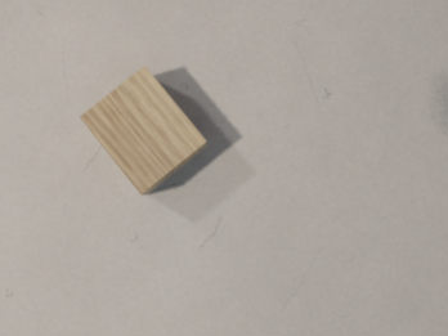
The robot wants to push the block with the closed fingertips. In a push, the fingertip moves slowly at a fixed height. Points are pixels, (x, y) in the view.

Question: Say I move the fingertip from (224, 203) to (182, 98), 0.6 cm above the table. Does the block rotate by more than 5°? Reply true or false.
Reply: true
